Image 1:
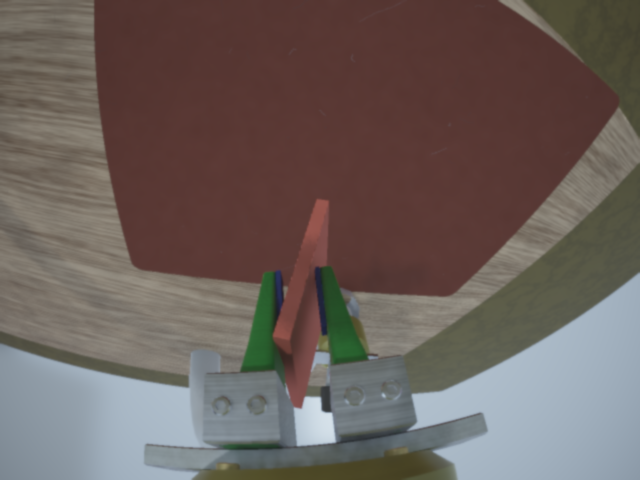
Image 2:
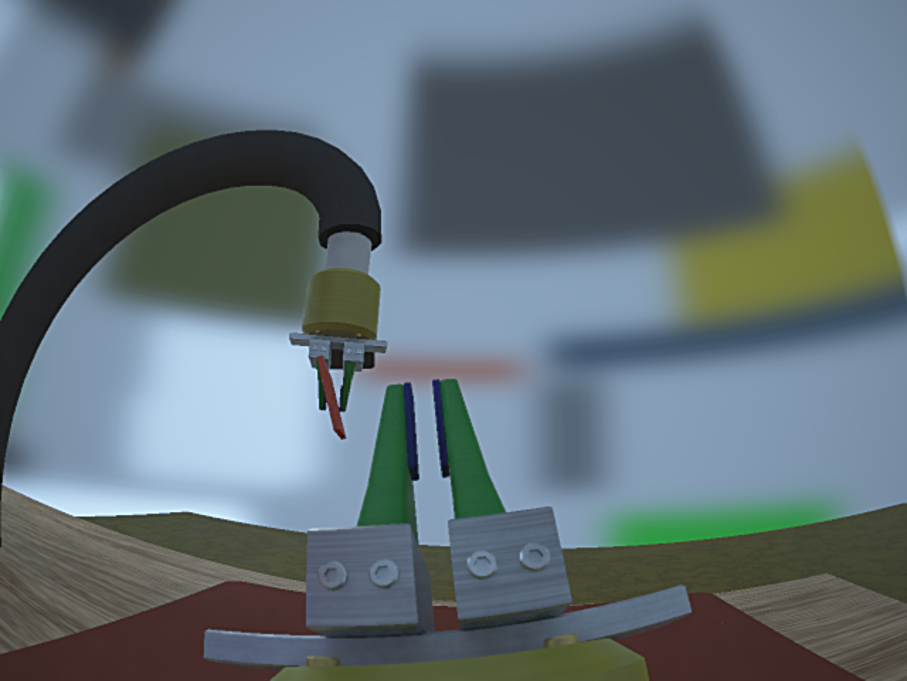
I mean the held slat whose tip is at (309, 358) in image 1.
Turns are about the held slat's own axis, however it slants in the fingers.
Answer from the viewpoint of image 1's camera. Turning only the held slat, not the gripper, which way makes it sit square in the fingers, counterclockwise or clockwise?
Counterclockwise
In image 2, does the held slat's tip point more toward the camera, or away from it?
Toward
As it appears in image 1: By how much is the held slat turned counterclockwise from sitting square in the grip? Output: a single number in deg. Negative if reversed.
-18
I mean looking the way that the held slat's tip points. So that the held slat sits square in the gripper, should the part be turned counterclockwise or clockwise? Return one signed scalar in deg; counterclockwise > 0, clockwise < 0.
18
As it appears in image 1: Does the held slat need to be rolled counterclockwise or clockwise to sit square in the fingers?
Counterclockwise
